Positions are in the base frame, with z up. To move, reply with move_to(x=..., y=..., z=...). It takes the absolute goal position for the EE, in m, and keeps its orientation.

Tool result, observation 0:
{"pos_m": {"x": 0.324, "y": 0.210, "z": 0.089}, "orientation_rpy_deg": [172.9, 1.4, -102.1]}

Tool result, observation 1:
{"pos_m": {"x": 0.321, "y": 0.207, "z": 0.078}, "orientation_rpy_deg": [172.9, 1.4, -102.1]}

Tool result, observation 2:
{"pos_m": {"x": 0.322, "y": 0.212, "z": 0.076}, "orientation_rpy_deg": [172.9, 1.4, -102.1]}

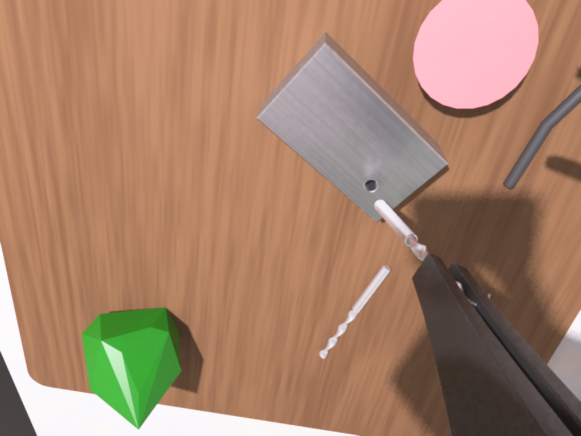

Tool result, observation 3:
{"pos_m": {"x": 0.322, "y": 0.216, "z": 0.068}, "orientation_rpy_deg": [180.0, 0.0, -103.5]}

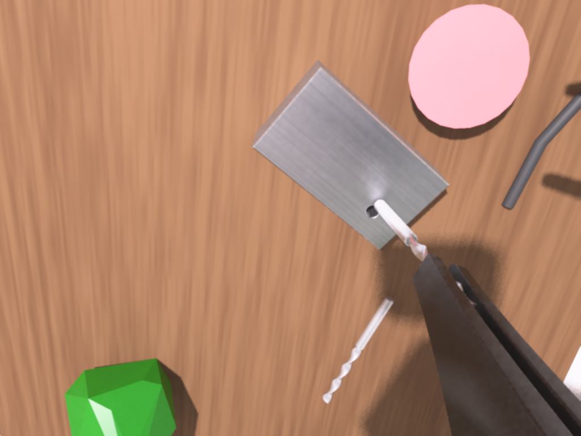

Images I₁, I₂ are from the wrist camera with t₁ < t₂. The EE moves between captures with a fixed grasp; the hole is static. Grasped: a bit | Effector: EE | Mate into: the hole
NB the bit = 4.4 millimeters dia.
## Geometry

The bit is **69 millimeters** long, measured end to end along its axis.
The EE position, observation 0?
{"x": 0.324, "y": 0.210, "z": 0.089}

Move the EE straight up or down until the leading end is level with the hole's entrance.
move_to(x=0.322, y=0.216, z=0.068)

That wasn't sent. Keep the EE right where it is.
move_to(x=0.322, y=0.216, z=0.068)
